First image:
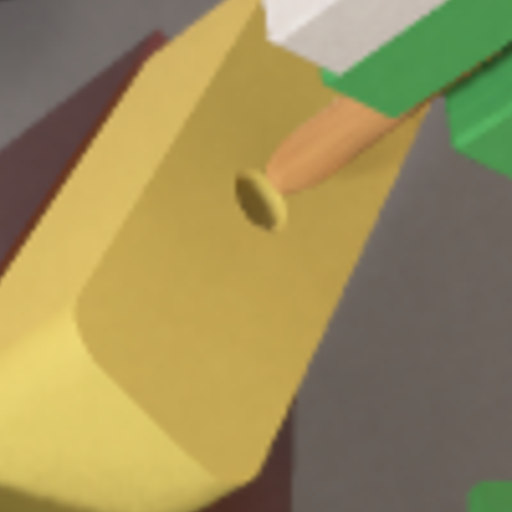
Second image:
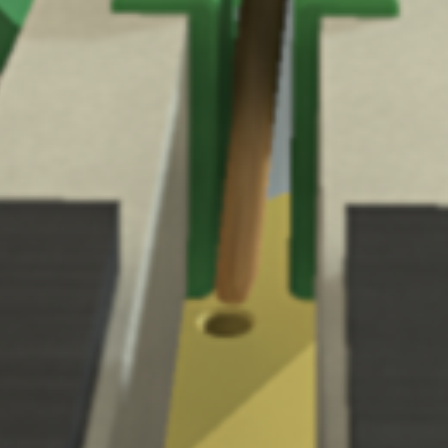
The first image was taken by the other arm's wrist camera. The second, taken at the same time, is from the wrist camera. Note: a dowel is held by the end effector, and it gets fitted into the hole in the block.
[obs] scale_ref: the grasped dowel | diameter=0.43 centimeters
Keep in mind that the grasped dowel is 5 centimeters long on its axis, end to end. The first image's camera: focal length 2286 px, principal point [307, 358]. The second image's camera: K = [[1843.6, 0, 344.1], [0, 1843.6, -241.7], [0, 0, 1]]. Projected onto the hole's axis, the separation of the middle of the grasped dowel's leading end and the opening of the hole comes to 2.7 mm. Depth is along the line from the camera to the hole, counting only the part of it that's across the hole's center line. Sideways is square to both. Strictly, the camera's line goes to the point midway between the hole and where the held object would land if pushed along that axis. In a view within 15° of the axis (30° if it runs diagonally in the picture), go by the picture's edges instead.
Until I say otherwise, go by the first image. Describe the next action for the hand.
Tilt the dowel's back end 2° toward the bottom of the picture and 5° further from the camera, pivoting on its tip. Shift the dowel 0.6 mm toward the bottom of the picture. Then slide it straight in.

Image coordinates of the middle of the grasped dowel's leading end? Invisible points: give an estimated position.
[280, 178]

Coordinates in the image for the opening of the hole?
[260, 200]

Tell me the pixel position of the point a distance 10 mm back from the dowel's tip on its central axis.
[365, 114]

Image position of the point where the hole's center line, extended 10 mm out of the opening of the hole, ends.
[352, 138]

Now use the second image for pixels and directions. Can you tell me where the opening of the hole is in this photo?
[226, 321]

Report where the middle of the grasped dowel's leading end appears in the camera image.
[231, 297]

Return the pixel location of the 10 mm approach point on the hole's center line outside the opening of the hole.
[227, 220]

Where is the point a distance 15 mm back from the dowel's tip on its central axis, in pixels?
[248, 141]

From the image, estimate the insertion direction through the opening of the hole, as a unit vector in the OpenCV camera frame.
[-0.02, 0.97, 0.23]

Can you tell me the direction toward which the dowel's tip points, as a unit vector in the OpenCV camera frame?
[-0.11, 0.97, 0.20]

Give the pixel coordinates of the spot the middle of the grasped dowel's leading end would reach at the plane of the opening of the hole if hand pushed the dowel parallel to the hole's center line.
[231, 324]

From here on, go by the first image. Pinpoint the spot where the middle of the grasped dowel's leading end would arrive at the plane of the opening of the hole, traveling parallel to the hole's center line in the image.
[256, 194]

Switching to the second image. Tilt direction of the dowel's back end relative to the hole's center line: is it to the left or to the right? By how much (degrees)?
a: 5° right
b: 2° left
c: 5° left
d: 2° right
a
